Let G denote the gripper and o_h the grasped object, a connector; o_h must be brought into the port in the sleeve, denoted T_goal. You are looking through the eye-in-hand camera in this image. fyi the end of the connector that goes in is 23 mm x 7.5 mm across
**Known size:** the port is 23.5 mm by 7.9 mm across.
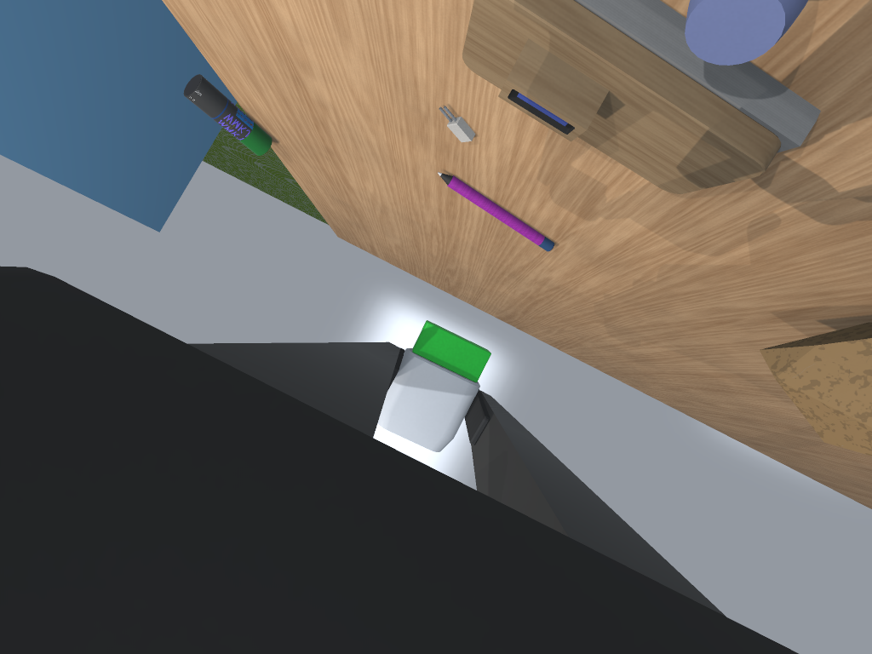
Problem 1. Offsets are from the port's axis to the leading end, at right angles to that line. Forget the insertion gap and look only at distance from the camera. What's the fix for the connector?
Move it away from the camera.
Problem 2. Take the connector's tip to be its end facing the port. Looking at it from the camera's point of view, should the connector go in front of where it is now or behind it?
behind
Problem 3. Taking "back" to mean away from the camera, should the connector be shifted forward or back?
back
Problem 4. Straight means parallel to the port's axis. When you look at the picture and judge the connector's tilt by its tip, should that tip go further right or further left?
The tip should go further right.
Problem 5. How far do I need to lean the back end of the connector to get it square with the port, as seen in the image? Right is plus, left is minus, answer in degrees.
-3°
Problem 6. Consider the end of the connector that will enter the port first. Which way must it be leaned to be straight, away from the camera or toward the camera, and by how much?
Toward the camera, 3°
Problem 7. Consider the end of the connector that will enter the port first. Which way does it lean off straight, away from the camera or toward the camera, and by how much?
Away from the camera, 3°
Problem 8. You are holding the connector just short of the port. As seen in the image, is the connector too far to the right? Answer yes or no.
Yes
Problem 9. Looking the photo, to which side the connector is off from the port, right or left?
Right
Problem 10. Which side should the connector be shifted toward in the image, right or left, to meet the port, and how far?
Left, 11.8 mm
